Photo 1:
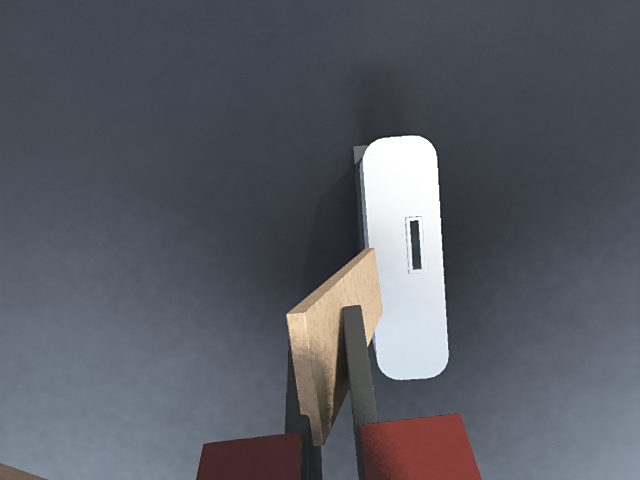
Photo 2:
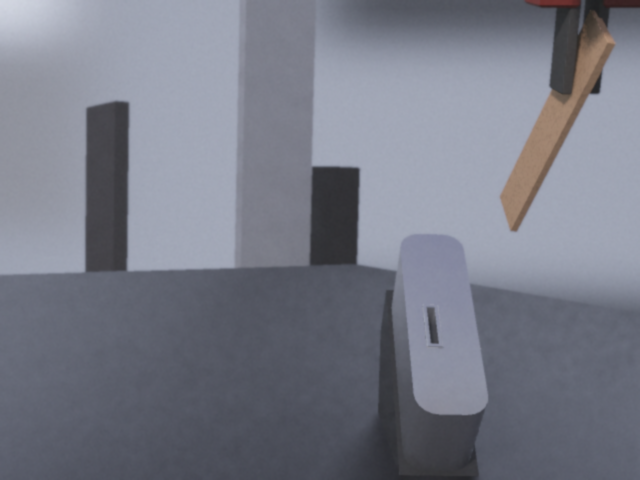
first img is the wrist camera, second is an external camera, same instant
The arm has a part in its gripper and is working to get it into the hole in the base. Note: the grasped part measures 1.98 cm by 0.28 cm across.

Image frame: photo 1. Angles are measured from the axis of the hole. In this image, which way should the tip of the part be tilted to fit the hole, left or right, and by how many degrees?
Left, 10.3 degrees
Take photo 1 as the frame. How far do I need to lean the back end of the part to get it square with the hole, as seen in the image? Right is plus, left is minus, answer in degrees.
10.3°
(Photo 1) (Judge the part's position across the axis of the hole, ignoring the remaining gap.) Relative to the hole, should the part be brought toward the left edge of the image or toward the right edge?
It should be brought toward the right edge.
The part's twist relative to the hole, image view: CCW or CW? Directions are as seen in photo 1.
CCW
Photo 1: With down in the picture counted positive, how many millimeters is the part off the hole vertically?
6 mm
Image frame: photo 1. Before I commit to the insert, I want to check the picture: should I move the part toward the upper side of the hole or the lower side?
Move it toward the upper side in the picture.
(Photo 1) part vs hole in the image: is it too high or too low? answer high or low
low
